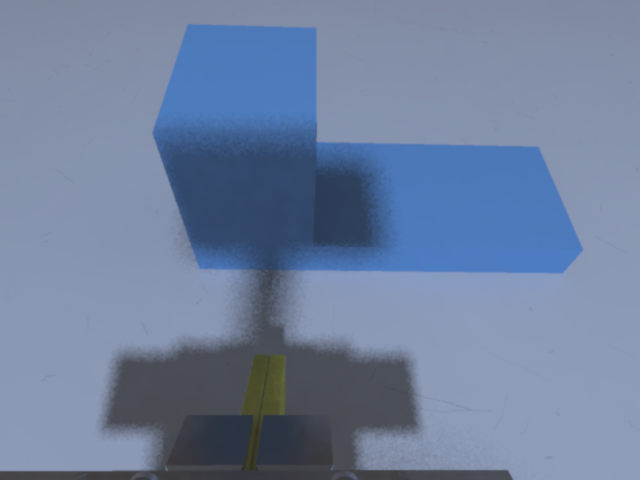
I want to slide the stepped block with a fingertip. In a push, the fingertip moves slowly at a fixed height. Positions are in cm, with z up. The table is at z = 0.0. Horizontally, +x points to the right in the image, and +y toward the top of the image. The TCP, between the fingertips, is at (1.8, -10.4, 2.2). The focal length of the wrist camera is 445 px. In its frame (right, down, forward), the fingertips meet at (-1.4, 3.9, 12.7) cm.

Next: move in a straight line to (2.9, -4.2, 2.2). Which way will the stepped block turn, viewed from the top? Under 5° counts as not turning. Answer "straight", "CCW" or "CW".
straight

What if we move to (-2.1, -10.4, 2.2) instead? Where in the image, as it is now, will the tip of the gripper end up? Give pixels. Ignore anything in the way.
(131, 375)

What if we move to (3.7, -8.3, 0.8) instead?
(332, 330)
